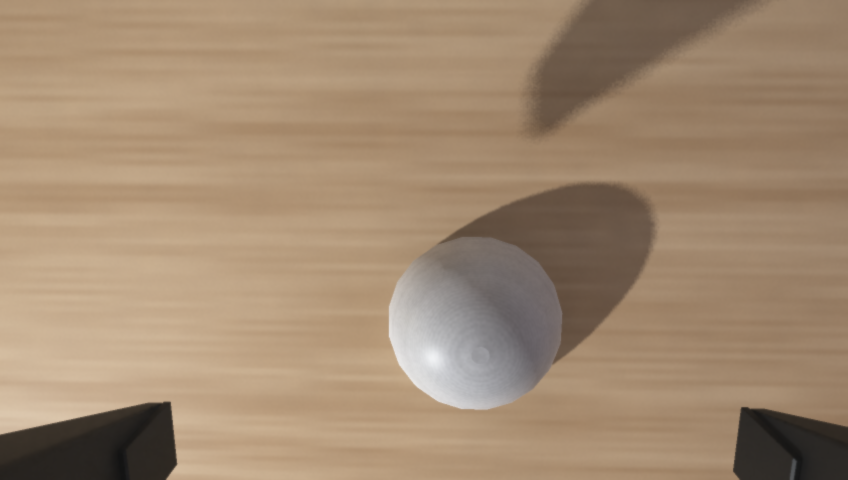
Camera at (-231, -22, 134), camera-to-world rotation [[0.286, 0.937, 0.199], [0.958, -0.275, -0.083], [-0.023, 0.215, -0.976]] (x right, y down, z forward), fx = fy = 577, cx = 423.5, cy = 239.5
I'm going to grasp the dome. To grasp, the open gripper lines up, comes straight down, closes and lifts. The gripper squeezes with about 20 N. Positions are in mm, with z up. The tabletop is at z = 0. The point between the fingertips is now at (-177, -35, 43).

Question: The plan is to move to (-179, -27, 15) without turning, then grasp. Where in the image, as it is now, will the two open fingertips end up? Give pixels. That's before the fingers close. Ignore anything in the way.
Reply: (261, 347) and (708, 351)

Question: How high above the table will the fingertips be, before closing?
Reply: 15 mm

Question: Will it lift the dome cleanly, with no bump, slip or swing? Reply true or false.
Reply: false
